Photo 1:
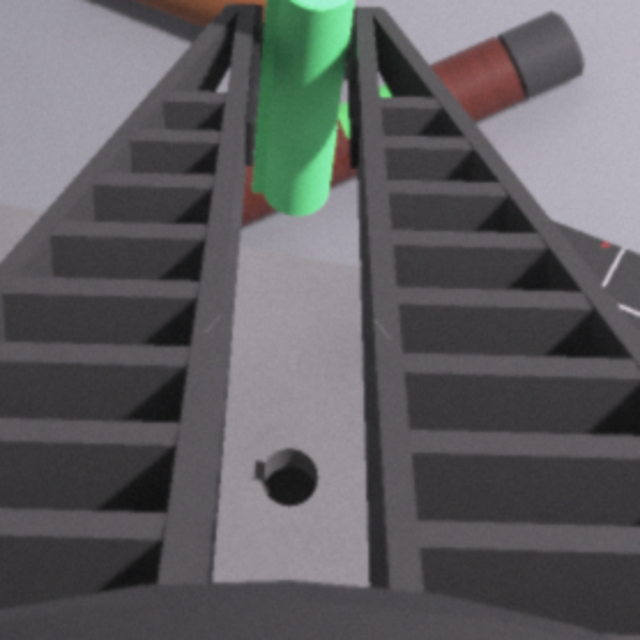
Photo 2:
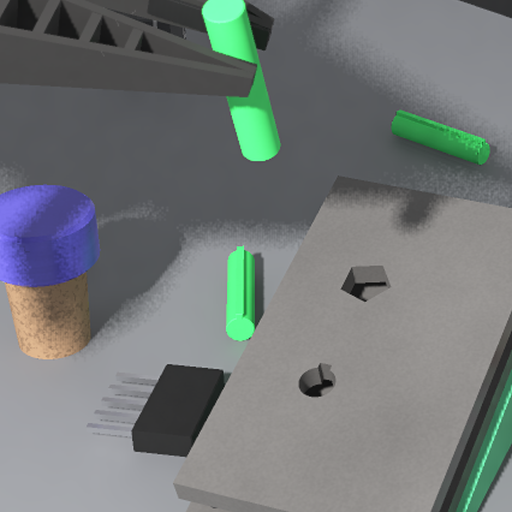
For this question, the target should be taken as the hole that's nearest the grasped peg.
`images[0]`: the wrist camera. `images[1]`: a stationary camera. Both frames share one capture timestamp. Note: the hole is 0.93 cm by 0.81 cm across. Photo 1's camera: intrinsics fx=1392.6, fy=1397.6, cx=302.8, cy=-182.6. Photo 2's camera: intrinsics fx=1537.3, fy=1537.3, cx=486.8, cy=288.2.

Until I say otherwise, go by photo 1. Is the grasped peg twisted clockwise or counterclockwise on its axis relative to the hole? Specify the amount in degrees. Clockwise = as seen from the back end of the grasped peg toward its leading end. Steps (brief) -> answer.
Across its leading end, its midline runs from x=257, y=186 to x=333, y=190
Matched to the hole, that would run from x=258, y=181 to x=332, y=196
So it's rolled about 9° counterclockwise
Answer: 9° counterclockwise
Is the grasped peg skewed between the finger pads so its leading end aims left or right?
left
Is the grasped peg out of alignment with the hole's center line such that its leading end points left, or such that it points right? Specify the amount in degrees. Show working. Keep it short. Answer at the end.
Leading end at x=295, y=188
20 mm back along its center line: x=308, y=71
If it were straight, that would be at x=298, y=70
The difference has a component of 10.1 px right
At about 10.06 px/mm, that's 10.1 / 10.06 = 1.0 mm
Its back end leans asin(1.0 / 20) = 3° that way, so its leading end points left
Answer: 3° left
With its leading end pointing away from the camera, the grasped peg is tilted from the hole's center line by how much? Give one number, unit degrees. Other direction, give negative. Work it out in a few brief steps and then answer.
Leading end at x=295, y=188
20 mm back along its center line: x=308, y=71
If it were straight, that would be at x=298, y=70
The difference has a component of 0.7 px closer to the camera
At about 7.96 px/mm, that's 0.7 / 7.96 = 0.1 mm
Its back end leans asin(0.1 / 20) = 0° that way
Answer: 0
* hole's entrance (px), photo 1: x=289, y=477
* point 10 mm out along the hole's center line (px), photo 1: x=290, y=443
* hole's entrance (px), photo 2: x=317, y=382
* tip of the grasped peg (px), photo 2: x=261, y=147
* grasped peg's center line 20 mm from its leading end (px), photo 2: x=239, y=67
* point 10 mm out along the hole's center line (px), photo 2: x=310, y=353
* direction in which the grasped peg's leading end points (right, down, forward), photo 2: [0.07, 0.62, 0.78]
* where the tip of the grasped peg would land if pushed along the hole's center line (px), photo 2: x=316, y=382
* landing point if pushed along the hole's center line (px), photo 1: x=289, y=478
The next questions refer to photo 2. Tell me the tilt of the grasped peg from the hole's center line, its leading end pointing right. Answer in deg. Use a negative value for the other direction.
1
